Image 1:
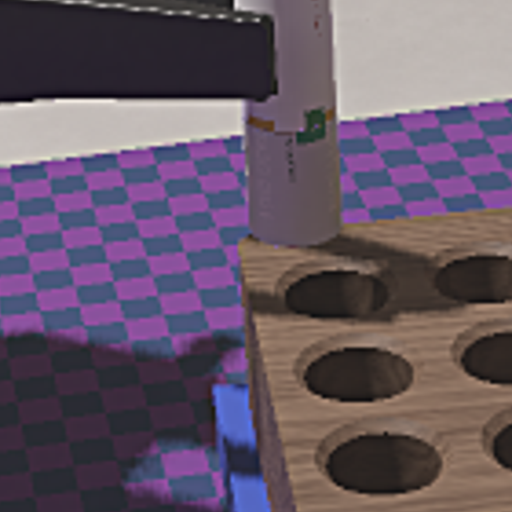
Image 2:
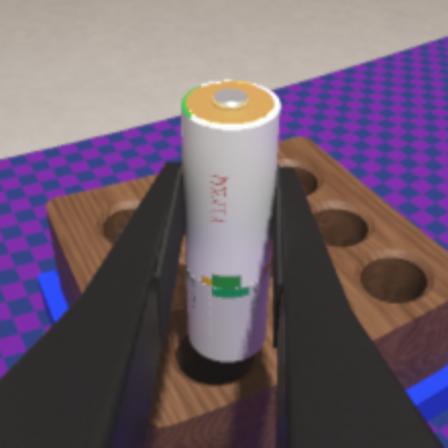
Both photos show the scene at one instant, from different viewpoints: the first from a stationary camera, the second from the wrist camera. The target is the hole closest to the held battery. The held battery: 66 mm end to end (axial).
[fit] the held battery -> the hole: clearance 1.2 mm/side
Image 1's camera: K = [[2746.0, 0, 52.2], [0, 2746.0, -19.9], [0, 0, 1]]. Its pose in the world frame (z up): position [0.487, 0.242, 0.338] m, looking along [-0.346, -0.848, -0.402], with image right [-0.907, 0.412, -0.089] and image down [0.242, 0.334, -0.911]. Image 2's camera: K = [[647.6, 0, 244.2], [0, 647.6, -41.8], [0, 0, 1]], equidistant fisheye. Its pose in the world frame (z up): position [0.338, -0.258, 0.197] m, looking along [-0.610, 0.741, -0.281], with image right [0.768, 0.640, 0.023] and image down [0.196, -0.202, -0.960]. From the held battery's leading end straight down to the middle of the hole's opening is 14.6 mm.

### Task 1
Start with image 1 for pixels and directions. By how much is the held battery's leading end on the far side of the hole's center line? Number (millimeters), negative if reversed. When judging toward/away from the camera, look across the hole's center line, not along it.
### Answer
-0.6
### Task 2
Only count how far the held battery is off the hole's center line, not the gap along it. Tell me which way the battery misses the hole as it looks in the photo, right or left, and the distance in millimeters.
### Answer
Left, 7.1 millimeters
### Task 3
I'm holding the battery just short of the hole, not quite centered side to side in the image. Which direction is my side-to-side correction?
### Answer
Rightward.
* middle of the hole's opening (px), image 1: (336, 287)
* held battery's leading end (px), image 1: (296, 226)
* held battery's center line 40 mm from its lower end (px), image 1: (284, 41)
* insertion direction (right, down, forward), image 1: [0.09, 0.91, 0.40]
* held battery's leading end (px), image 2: (227, 333)
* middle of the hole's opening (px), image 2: (214, 350)
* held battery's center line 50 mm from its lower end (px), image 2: (229, 168)
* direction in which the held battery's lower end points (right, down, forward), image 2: [-0.02, 0.96, 0.28]
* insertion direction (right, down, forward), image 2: [-0.02, 0.96, 0.28]
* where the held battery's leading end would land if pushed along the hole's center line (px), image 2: (227, 369)
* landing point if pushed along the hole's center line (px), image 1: (300, 290)
